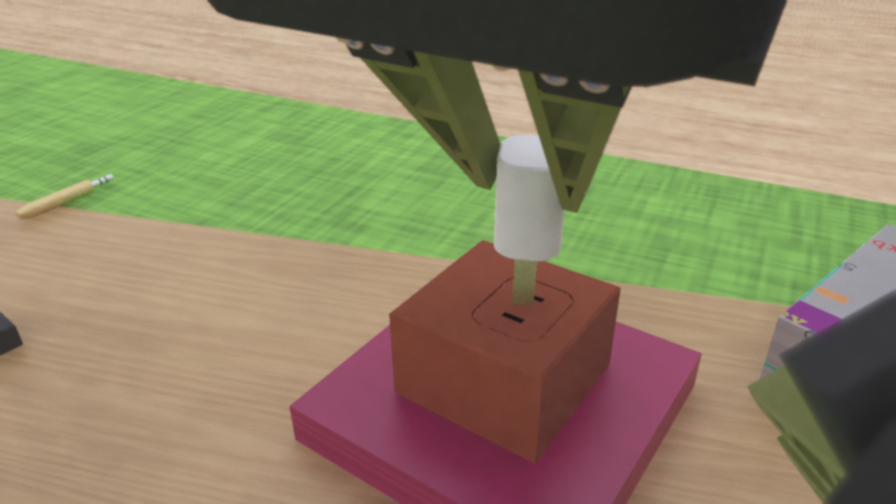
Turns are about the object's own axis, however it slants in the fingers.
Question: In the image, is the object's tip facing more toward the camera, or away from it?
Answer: Away
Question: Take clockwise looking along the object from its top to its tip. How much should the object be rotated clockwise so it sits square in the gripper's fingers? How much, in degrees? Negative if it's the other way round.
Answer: +21.9
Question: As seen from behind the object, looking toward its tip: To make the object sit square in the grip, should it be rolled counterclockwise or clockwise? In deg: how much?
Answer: Clockwise, 21.9 degrees
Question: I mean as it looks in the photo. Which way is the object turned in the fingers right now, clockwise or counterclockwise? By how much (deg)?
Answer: Counterclockwise, 21.9 degrees
